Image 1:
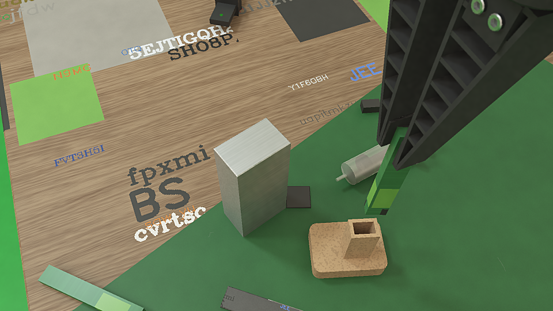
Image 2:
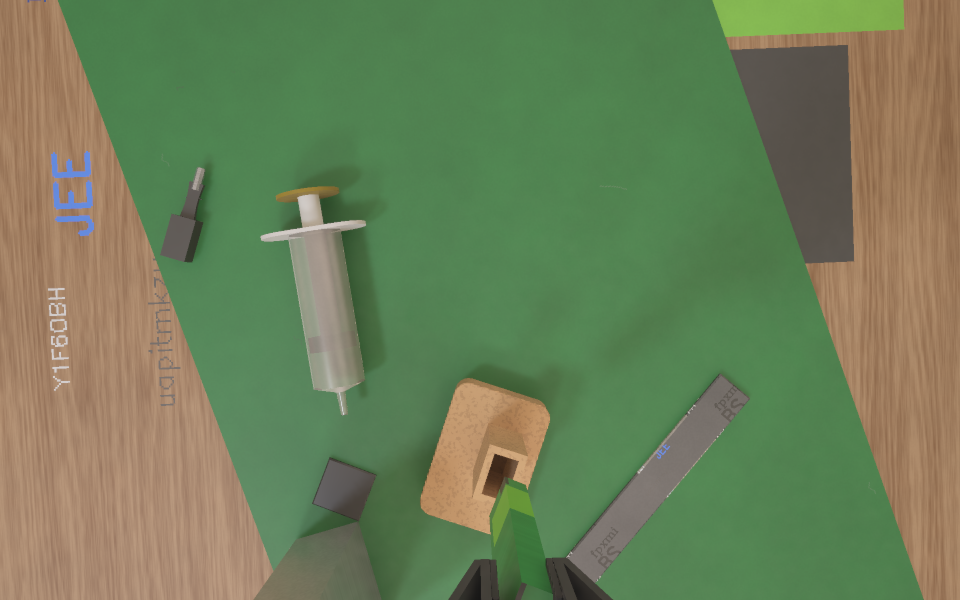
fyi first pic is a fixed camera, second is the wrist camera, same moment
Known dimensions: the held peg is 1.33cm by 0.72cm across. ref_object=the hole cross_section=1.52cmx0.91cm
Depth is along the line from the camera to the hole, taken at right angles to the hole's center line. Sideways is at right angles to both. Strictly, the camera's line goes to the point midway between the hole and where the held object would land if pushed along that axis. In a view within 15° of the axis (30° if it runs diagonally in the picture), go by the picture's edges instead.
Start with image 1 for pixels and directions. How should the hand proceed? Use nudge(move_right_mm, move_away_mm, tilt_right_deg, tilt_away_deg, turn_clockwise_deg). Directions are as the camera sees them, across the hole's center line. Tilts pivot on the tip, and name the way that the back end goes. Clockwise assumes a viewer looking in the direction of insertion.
nudge(-1.6, 0.3, -1, 0, -3)
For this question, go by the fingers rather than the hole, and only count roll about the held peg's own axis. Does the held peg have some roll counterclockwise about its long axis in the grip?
no
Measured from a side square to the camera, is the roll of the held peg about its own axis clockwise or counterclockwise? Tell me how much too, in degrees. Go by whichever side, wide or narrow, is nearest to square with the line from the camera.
29° counterclockwise
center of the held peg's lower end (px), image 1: (374, 209)
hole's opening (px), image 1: (364, 227)
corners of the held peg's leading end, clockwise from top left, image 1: (363, 204), (384, 205), (385, 214), (365, 214)
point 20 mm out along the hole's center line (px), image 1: (369, 215)
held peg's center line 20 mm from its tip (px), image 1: (381, 194)
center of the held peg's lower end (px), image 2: (507, 500)
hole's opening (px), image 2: (500, 477)
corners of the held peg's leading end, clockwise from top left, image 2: (504, 476), (525, 484), (510, 524), (489, 515)
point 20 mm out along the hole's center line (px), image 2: (501, 493)
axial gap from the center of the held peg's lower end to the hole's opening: 29.9 mm
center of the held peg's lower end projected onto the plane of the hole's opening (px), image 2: (504, 475)
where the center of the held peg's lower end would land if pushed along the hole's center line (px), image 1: (366, 229)
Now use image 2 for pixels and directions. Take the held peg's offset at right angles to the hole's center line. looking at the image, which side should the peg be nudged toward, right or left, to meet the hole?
left
